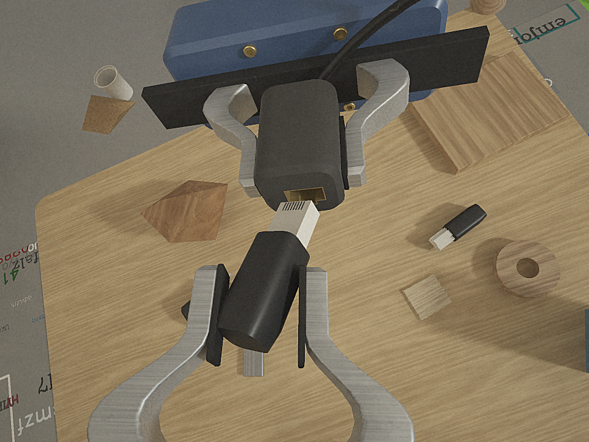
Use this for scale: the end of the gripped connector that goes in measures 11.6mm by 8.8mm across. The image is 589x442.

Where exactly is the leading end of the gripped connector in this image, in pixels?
(300, 207)

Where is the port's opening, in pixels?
(305, 195)

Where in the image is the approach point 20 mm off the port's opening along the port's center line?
(304, 251)

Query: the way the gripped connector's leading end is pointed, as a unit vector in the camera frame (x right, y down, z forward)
[0.34, -0.76, 0.55]

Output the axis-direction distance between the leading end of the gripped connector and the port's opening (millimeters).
5 mm

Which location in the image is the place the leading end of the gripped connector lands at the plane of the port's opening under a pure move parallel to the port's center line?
(300, 194)

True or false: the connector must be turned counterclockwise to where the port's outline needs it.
False

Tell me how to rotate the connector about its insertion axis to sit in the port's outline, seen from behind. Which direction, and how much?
Clockwise, 16.6 degrees

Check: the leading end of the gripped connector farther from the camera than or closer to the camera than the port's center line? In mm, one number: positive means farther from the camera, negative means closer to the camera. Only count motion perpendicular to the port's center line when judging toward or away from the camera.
-1

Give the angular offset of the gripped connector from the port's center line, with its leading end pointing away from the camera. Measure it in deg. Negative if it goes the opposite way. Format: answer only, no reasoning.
7.9

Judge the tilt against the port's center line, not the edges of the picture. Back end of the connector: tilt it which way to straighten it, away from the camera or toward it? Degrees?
Away from the camera, 7.9°

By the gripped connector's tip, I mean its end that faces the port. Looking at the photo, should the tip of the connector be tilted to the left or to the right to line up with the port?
To the left.

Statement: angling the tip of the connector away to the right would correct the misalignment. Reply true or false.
false
